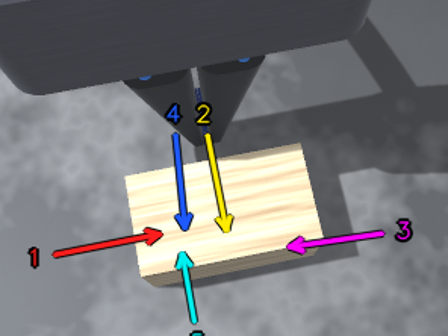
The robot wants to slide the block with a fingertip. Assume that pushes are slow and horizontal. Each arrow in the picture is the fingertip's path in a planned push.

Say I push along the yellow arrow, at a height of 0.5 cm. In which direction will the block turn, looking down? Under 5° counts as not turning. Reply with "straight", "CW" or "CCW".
straight
